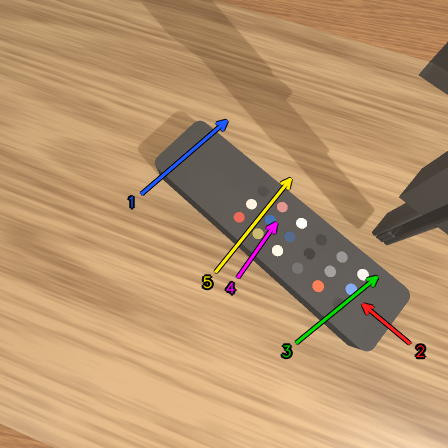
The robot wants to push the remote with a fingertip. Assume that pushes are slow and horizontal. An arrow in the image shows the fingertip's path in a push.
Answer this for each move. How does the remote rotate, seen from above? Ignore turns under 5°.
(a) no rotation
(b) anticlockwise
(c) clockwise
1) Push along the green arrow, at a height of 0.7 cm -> b
